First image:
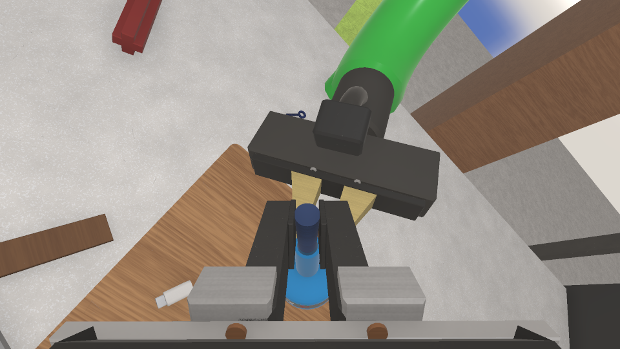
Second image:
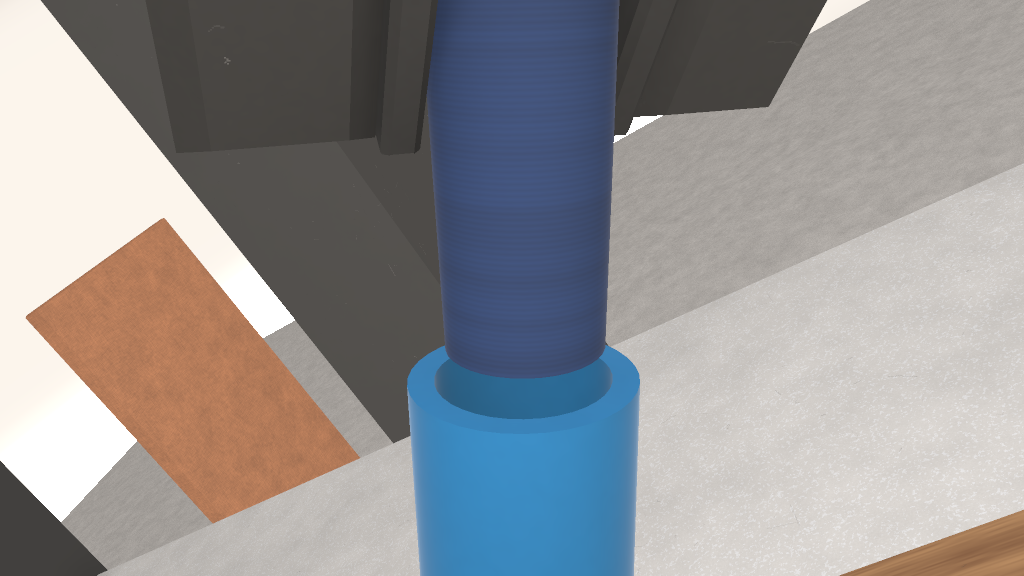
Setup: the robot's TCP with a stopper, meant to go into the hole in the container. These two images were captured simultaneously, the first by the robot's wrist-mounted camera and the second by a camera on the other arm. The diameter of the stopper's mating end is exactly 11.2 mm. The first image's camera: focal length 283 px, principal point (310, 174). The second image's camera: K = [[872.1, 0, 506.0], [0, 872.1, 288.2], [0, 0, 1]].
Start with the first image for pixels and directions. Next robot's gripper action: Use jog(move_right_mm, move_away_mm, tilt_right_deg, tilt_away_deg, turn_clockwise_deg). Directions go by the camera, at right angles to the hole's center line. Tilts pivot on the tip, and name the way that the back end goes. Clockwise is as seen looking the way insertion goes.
jog(0.2, 0.0, 0, 0, 0)
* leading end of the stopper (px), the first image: (307, 243)
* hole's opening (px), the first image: (307, 245)
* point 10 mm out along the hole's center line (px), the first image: (307, 238)
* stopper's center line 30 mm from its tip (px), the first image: (307, 220)
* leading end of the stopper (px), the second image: (525, 343)
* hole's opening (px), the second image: (523, 376)
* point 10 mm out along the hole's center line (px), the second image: (520, 231)
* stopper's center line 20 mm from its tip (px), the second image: (519, 25)
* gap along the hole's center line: 0.2 cm
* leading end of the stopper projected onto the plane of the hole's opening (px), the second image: (525, 375)
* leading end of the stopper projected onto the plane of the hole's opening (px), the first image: (307, 245)
